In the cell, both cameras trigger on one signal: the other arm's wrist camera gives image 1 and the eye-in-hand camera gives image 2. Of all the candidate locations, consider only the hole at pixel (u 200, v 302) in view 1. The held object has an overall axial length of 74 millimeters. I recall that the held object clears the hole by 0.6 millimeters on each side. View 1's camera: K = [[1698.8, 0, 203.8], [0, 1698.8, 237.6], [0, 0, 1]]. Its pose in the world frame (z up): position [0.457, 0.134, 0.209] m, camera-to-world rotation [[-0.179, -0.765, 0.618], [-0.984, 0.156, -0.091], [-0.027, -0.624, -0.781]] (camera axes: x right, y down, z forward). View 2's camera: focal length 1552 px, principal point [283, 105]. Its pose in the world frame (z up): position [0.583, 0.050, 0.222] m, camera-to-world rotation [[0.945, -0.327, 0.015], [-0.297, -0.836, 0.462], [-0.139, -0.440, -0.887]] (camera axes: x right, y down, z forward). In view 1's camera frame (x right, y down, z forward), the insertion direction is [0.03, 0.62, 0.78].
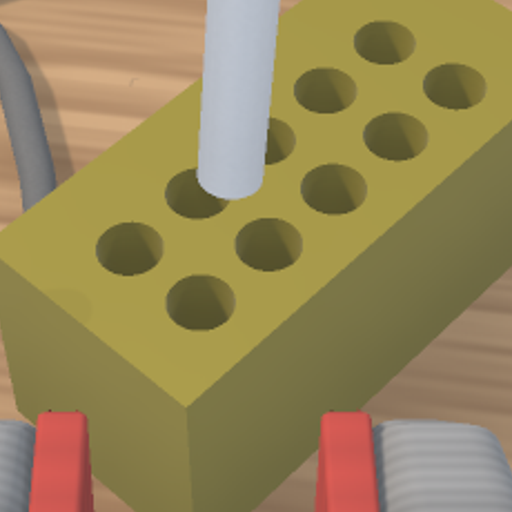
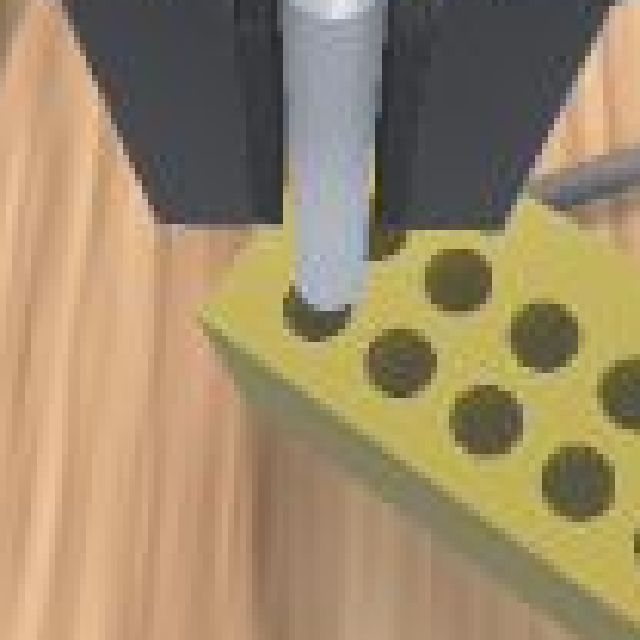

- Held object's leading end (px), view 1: [229, 181]
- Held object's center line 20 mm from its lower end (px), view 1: [240, 46]
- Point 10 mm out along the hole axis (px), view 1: [198, 252]
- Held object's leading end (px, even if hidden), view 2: [328, 278]
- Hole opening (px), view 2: [317, 306]
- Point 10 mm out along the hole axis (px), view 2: [307, 279]
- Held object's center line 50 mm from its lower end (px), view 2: [331, 101]
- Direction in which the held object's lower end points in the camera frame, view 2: [0.02, 0.39, 0.92]
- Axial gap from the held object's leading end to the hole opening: 19 mm
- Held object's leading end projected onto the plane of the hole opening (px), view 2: [345, 333]
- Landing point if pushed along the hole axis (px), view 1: [232, 282]
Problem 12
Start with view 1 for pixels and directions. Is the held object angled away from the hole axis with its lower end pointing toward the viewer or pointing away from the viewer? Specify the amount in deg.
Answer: Toward, 6 deg
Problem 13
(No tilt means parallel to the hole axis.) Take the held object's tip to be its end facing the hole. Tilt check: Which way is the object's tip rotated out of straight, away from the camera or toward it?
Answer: The tip is rotated 6° toward the camera.
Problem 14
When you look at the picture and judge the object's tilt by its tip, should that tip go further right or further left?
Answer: The tip should go further right.
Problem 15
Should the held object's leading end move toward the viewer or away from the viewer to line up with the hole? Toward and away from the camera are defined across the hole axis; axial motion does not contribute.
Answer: Toward
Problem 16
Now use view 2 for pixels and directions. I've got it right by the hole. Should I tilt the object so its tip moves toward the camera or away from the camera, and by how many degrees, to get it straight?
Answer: Tip toward the camera, 5°
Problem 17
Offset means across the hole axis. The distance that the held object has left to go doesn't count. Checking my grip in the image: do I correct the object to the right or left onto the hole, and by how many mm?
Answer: Left, 2 mm
